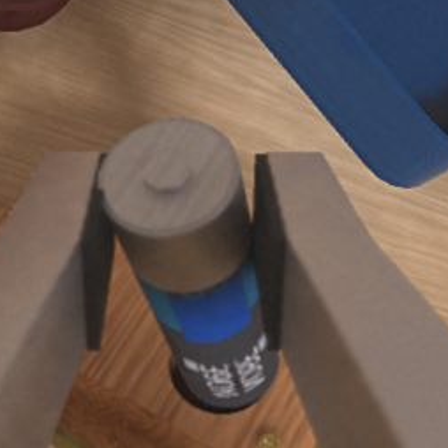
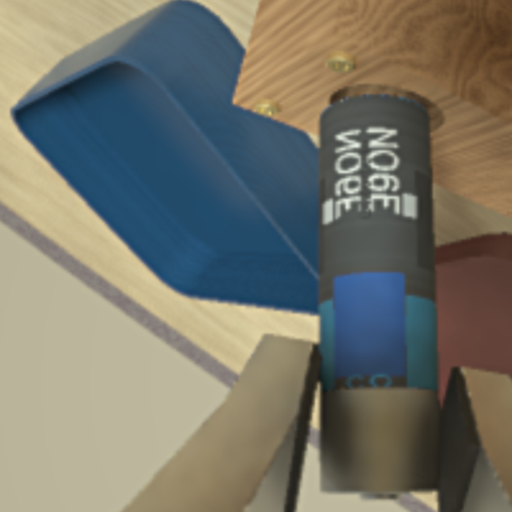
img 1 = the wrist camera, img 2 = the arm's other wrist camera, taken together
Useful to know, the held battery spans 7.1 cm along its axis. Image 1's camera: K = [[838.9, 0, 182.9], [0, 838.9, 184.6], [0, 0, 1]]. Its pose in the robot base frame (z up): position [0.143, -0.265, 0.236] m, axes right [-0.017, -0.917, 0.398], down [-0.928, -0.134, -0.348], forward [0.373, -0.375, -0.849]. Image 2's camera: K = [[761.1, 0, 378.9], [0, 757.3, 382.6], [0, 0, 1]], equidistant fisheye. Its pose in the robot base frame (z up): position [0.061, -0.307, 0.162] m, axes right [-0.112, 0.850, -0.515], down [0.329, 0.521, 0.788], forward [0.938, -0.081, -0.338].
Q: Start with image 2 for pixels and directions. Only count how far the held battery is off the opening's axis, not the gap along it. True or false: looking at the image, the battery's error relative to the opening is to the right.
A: False
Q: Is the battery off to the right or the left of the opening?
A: It's off to the left.
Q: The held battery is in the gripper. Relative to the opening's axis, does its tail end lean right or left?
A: Right
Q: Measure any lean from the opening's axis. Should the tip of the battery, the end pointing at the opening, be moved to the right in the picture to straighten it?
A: Yes
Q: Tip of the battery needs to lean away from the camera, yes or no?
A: No
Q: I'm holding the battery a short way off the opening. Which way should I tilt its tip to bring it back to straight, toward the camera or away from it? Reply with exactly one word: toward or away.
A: toward
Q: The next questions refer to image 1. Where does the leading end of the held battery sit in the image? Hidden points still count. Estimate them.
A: (230, 360)
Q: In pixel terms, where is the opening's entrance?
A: (220, 364)
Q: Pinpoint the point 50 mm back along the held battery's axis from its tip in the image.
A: (190, 242)
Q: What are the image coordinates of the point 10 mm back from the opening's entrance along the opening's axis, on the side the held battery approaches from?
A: (222, 343)
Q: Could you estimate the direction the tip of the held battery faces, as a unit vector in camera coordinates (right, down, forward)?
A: [0.18, 0.55, 0.81]
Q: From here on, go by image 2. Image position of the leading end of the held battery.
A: (374, 118)
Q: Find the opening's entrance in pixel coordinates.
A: (386, 111)
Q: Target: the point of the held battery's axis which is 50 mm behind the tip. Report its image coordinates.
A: (378, 378)
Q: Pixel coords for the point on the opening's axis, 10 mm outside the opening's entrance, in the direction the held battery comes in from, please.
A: (377, 158)
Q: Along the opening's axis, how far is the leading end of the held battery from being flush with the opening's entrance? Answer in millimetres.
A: 1.9 mm
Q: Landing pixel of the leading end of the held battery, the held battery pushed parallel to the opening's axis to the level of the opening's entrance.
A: (376, 110)
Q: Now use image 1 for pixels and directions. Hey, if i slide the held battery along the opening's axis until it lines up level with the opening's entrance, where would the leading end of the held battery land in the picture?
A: (229, 363)
